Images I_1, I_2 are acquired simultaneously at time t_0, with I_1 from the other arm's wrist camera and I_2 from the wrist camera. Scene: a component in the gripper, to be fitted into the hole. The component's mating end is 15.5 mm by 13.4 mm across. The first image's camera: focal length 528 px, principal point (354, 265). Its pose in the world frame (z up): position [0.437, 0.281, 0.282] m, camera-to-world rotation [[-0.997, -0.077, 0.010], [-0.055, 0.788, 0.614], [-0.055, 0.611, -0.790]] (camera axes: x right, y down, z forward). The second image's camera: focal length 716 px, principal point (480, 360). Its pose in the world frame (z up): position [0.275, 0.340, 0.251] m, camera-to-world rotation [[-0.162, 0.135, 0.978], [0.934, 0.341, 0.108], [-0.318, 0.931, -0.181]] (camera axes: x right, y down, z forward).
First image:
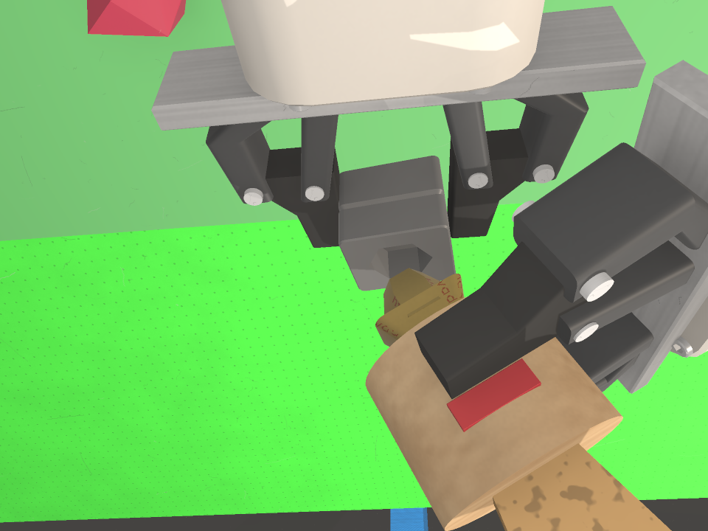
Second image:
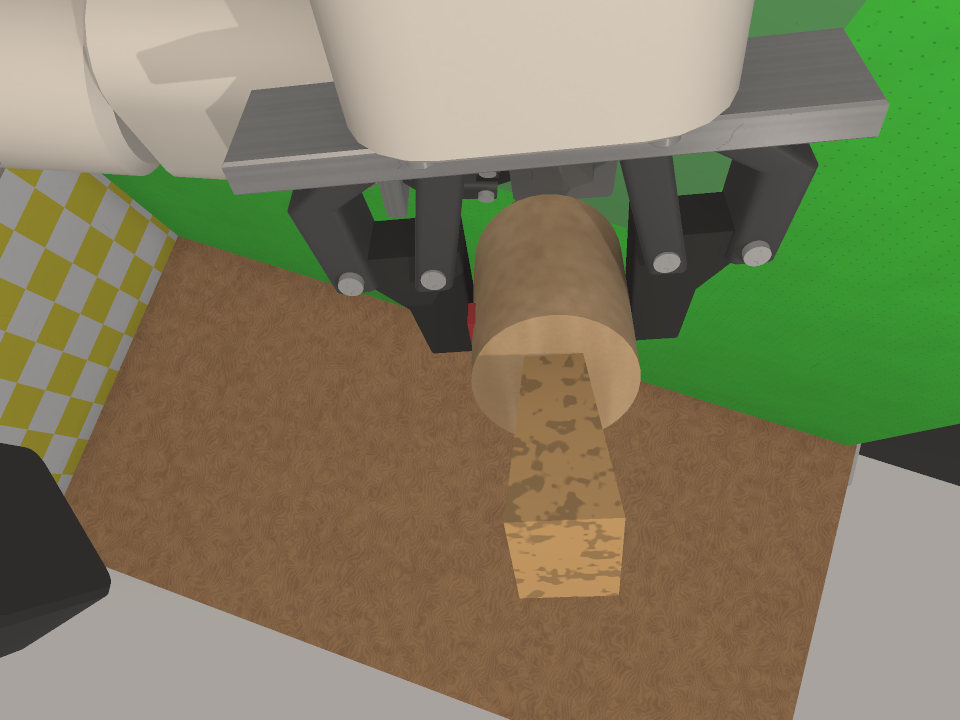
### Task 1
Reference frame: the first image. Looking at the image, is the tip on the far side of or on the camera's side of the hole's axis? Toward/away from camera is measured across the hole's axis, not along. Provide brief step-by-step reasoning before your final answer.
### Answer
The first image: tip at (402, 282), hole at (400, 261)
The second image: tip at (544, 211), hole at (562, 175)
Let g be the gap along the axis, d the offset away from the first image's camera, and s the offset to the right in the first image
s ≈ 0.1 mm
In the first image it looks 4.9 mm out along the axis: 0.83 g + 0.55 d = 4.9
In the second image it looks -4.5 mm across the axis (right is positive): 0.99 d + 0.14 s = -4.5
Solving: g = 8.9 mm, d = -4.6 mm
So: camera's side

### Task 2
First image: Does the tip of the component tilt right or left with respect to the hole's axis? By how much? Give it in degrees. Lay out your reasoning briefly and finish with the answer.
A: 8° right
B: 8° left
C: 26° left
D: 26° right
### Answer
Tip at (402, 282)
50 mm back along its center line: (538, 480)
If it were straight, that would be at (420, 516)
The difference has a component of 121.6 px right
At about 5.57 px/mm, that's 121.6 / 5.57 = 21.8 mm
Its back end leans asin(21.8 / 50) = 26° that way, so its tip points left
So: C

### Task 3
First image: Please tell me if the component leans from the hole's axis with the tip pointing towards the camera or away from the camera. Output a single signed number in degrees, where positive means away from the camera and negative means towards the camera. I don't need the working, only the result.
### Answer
2

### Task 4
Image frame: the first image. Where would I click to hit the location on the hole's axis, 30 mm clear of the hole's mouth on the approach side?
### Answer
(409, 375)

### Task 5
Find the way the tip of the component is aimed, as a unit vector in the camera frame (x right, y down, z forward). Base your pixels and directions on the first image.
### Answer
[-0.44, -0.70, 0.56]

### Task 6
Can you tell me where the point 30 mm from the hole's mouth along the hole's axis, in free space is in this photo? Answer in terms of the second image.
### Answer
(568, 300)

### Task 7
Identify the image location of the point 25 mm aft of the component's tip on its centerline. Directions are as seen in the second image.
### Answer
(549, 291)

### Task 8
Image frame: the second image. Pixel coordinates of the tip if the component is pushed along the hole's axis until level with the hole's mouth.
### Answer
(543, 175)

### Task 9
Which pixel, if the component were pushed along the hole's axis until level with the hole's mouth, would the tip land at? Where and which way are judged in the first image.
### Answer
(399, 251)

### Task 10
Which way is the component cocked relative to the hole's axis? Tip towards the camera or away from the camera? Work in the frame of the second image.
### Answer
away

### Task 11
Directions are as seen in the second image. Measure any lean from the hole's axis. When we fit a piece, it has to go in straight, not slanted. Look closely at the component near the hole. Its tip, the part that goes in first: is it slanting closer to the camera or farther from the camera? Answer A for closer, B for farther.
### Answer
B
